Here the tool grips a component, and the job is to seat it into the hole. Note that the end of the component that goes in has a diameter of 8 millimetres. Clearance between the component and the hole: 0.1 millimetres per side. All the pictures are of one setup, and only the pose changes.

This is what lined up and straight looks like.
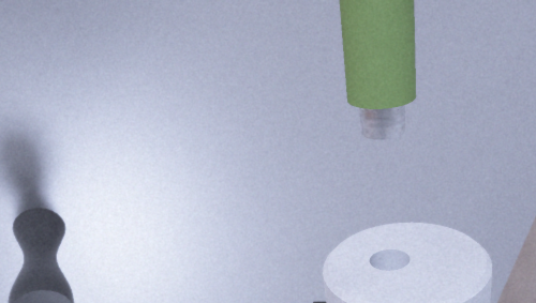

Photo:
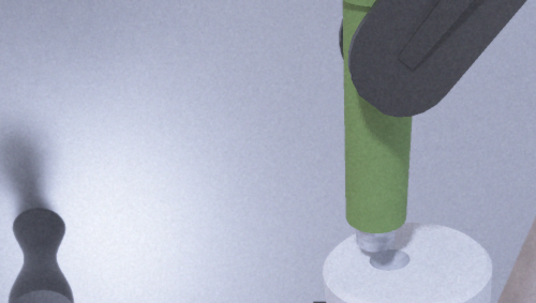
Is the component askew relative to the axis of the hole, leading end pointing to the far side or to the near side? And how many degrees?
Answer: Far side, 7°
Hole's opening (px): (389, 259)
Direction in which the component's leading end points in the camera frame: [0.00, 0.79, 0.61]

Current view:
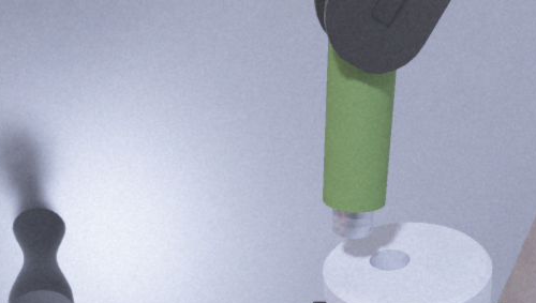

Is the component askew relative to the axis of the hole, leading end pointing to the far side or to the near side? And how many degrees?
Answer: Near side, 5°
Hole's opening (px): (389, 259)
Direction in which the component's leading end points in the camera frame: [-0.06, 0.90, 0.44]

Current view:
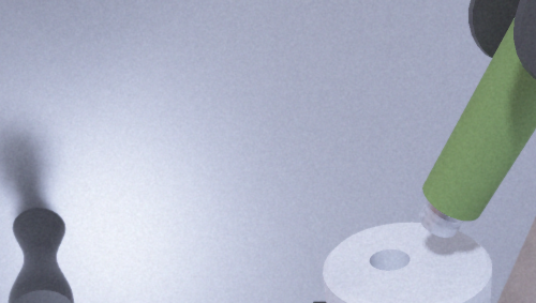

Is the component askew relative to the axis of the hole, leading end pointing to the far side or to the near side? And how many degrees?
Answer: Far side, 8°
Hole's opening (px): (389, 259)
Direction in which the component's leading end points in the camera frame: [-0.36, 0.71, 0.60]

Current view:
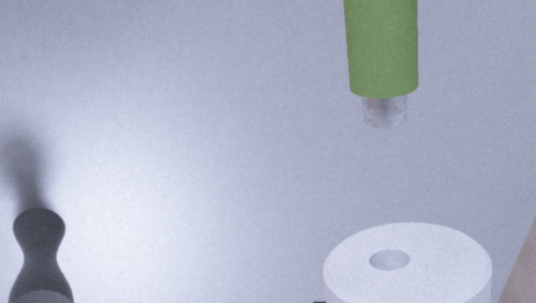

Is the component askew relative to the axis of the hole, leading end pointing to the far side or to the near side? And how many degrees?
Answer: Far side, 3°
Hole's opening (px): (389, 259)
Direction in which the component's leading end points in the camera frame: [0.06, 0.83, 0.56]

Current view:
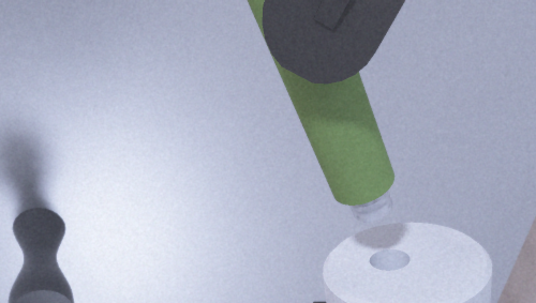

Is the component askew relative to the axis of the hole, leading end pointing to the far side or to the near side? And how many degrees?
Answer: Far side, 11°
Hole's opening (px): (389, 259)
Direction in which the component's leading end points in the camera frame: [0.31, 0.70, 0.64]

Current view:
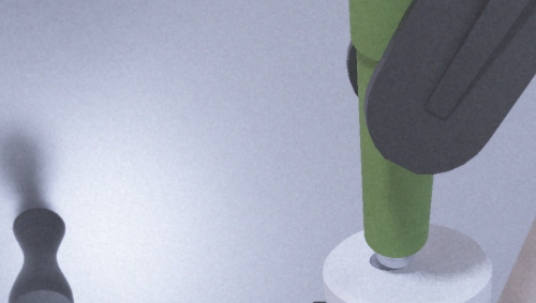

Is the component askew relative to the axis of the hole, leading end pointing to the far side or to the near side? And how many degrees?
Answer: Far side, 22°
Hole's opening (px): (389, 259)
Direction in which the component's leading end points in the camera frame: [0.03, 0.60, 0.80]

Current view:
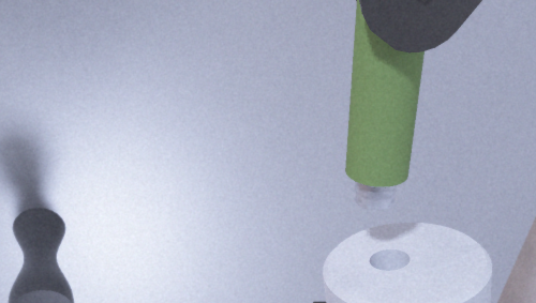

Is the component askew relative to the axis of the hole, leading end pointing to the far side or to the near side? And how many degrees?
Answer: Far side, 3°
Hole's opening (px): (389, 259)
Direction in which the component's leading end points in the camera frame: [-0.08, 0.83, 0.56]
